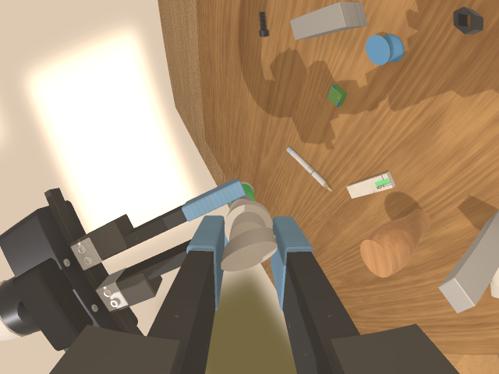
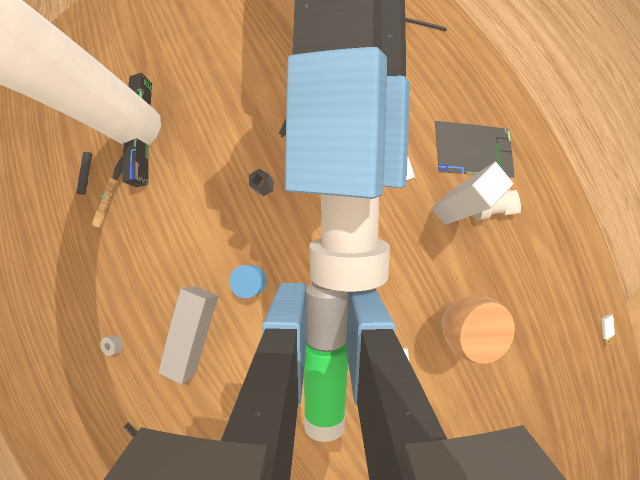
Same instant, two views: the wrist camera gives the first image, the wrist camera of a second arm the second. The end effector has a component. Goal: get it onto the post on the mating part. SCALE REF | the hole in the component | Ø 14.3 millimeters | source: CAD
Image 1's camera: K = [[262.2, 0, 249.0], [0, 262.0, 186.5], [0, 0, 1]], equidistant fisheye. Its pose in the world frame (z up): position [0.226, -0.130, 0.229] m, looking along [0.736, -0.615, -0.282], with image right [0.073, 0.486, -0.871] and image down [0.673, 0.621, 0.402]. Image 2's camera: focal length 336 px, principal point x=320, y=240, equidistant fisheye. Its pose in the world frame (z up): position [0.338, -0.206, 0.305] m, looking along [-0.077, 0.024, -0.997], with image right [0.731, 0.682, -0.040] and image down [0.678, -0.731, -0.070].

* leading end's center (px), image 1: x=248, y=222
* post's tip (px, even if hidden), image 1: x=241, y=211
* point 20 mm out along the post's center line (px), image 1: x=241, y=221
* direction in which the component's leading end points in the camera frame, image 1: [0.00, -0.13, 0.99]
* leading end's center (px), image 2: x=349, y=276
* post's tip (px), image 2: x=327, y=283
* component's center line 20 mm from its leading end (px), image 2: x=350, y=214
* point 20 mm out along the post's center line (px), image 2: x=328, y=222
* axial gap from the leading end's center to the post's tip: 2.1 mm
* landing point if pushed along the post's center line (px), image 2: x=348, y=282
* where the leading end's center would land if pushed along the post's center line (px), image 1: x=248, y=221
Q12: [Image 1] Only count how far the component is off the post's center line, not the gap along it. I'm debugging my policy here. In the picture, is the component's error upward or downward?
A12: Downward
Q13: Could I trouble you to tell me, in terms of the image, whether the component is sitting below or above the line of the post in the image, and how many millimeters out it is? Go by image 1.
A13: Below, 5.9 mm
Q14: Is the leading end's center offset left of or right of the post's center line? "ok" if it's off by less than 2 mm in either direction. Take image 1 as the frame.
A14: right
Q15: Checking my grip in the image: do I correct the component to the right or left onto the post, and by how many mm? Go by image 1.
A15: Left, 3.8 mm
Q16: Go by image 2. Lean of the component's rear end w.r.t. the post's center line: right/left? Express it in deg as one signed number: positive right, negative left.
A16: -1
